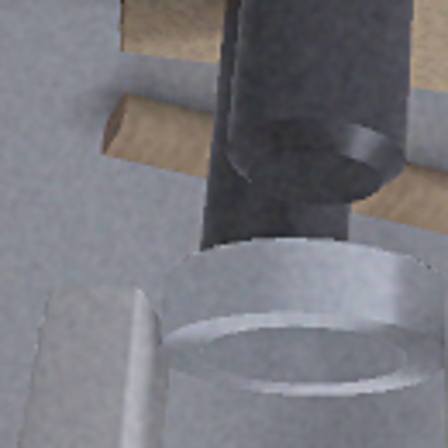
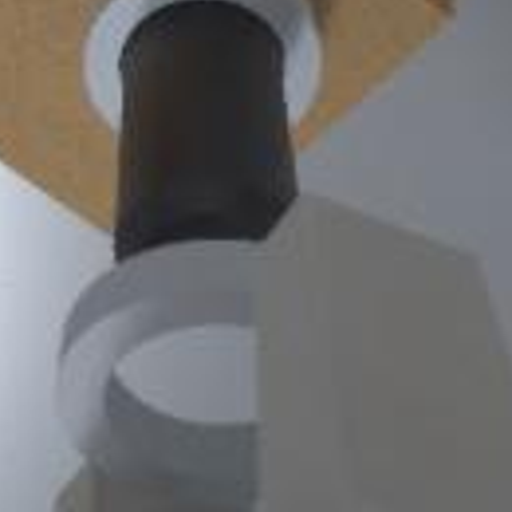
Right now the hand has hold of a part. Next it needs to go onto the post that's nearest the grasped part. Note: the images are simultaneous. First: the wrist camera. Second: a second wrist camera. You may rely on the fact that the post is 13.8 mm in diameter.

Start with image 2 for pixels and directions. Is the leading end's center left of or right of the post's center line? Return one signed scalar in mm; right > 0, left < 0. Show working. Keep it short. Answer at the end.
Leading end at [221, 352], post at [210, 266]
Gap along the axis ≈ 9.0 mm
Pushed straight on, it lands at [217, 271]
Its miss has a component of 7.1 px right
Scale that way ≈ 14.2 px/mm
Offset = 7.1 / 14.2 = 0.5 mm
Answer: 0.5

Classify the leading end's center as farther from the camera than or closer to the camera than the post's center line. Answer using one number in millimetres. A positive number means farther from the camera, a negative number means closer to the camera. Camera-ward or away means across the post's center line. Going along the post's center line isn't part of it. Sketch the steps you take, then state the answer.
Image 2: leading end at [221, 352], post at [210, 266]
Image 1: leading end at [308, 286], post at [315, 179]
Let g be the gap along the axis, d the offset away from image 2's camera, and s the offset to the right in image 2
s ≈ 0.5 mm
In image 2 it looks 6.1 mm out along the axis: 0.64 g + 0.77 d = 6.1
In image 1 it looks 7.9 mm out along the axis: 0.91 g - 0.25 d - 0.32 s = 7.9
Solving: g = 9.0 mm, d = 0.5 mm
Answer: 0.5

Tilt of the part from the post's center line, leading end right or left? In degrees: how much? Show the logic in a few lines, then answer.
Leading end at [221, 352]
10 mm back along its center line: [220, 454]
If it were straight, that would be at [226, 455]
The difference has a component of 6.0 px left
At about 16.79 px/mm, that's 6.0 / 16.79 = 0.4 mm
Its rear end leans asin(0.4 / 10) = 2° that way, so its leading end points right
Answer: 2° right

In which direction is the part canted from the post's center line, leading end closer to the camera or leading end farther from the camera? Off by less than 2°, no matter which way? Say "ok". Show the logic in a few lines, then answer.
Leading end at [221, 352]
10 mm back along its center line: [220, 454]
If it were straight, that would be at [226, 455]
The difference has a component of 0.5 px closer to the camera
At about 10.29 px/mm, that's 0.5 / 10.29 = 0.0 mm
Its rear end leans asin(0.0 / 10) = 0° that way
Answer: ok
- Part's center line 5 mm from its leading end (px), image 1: [305, 352]
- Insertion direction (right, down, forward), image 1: [0.01, -0.89, 0.45]
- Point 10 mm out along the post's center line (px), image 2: [214, 356]
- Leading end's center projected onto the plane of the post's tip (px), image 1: [316, 175]
